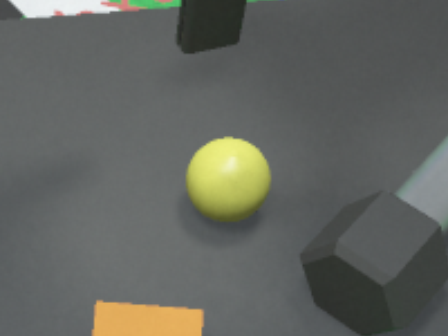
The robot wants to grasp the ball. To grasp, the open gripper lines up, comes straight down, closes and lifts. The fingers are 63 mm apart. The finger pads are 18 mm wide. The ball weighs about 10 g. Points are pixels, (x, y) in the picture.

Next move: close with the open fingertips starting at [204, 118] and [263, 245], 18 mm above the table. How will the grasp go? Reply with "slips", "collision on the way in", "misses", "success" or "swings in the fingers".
success
